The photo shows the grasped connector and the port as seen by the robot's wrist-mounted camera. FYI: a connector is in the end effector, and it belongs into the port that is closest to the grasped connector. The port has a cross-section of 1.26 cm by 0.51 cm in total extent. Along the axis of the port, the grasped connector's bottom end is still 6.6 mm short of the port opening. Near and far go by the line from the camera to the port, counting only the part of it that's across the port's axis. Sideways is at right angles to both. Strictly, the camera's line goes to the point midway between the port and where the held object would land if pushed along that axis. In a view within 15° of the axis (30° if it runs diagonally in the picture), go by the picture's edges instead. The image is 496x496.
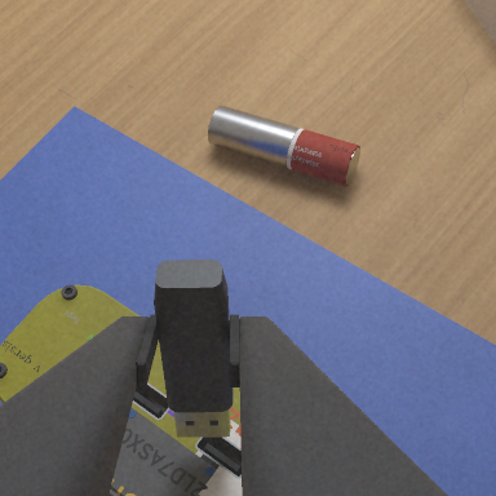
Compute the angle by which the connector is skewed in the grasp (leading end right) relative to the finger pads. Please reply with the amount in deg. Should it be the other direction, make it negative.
2
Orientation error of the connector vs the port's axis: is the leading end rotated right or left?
Left
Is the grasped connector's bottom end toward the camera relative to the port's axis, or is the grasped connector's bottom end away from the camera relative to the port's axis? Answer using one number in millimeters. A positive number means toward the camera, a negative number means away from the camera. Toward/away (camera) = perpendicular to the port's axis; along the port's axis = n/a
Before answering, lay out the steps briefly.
Leading end at (203, 429), port at (224, 452)
Gap along the axis ≈ 6.6 mm
Pushed straight in, it lands at (207, 438)
Its miss has a component of 19.3 px away from the camera
Scale that way ≈ 4.18 px/mm
Offset = 19.3 / 4.18 = 4.6 mm
Answer: -4.6
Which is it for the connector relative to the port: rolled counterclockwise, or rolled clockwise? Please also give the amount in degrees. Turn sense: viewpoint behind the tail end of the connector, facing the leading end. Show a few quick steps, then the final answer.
Across its leading end, its midline runs from (177, 429) to (230, 428)
Matched to the port, that would run from (183, 415) to (224, 443)
So it's rolled about 38° counterclockwise
Answer: Counterclockwise, 38°
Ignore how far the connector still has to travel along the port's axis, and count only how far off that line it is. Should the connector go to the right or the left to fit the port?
It should go to the right.
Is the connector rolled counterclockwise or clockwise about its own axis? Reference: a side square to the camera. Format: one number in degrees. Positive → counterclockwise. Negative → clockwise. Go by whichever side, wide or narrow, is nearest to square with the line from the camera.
-6
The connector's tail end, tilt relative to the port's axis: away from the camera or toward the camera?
Away
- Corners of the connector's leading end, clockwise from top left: (177, 421), (230, 420), (230, 437), (176, 438)
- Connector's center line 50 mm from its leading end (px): (189, 275)
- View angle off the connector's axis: 34°
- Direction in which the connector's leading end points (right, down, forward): [0.03, 0.73, 0.68]
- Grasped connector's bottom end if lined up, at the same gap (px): (220, 443)
